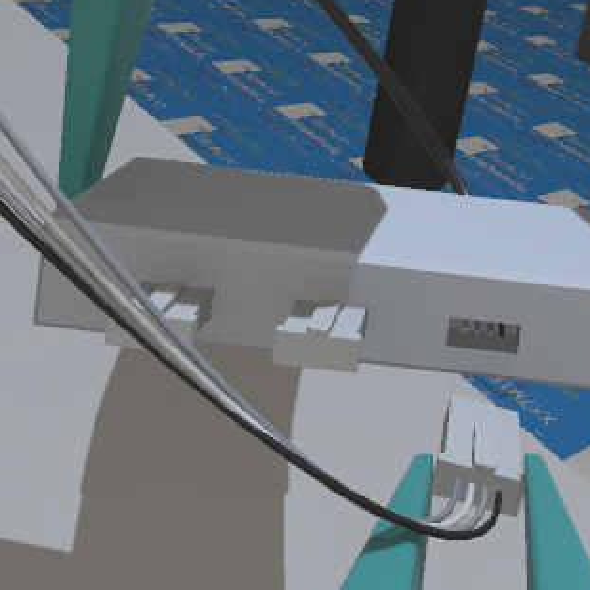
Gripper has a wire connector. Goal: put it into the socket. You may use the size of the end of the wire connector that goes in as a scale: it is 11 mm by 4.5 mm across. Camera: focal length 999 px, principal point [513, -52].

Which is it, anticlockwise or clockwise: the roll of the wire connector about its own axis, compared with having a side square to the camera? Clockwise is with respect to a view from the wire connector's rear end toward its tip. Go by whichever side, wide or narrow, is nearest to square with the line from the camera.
clockwise
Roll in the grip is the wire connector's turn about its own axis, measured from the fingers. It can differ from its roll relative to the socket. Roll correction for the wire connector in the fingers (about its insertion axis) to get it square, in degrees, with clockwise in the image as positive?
-15°
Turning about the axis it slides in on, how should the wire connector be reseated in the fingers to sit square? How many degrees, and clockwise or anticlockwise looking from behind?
15 degrees anticlockwise
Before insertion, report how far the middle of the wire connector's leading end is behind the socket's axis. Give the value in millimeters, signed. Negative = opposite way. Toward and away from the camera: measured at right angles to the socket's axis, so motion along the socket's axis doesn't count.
11.6
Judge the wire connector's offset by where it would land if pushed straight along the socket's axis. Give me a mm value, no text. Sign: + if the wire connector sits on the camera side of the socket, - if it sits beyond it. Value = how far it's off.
-11.6
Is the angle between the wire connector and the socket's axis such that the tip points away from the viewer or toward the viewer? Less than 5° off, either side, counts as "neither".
neither
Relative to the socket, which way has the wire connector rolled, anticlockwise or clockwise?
clockwise
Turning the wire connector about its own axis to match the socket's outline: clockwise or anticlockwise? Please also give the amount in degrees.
anticlockwise, 9°
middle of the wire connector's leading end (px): [481, 415]
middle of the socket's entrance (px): [483, 336]
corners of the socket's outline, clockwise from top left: [449, 317], [521, 325], [517, 356], [445, 348]
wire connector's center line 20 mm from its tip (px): [478, 488]
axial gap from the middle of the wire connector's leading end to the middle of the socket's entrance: 2.3 mm
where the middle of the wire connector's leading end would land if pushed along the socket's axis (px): [481, 408]
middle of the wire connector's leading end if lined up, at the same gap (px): [483, 343]
